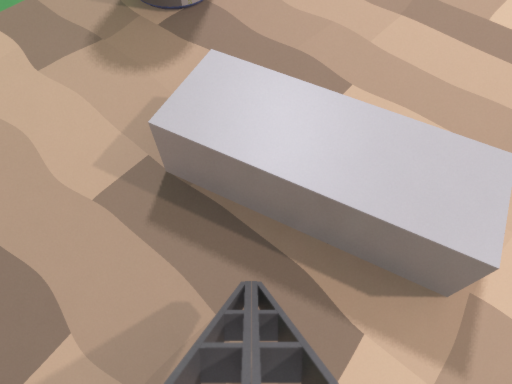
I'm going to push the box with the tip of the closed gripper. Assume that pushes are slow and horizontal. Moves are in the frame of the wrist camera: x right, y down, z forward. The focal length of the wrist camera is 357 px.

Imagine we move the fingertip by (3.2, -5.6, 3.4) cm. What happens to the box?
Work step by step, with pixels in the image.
The push goes from (251, 291) to (316, 162).
In the image, it goes mostly up.
The center of mass is at (320, 163). Projected to the push's height, it's at (324, 152).
The push's line passes through the center of mass.
Pushing up, through the center of mass, slides it with almost no turn.
Answer: It slides along with almost no turn.

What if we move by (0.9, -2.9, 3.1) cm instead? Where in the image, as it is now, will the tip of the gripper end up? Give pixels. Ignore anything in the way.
(269, 215)

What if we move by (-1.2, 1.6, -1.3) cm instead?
(219, 344)
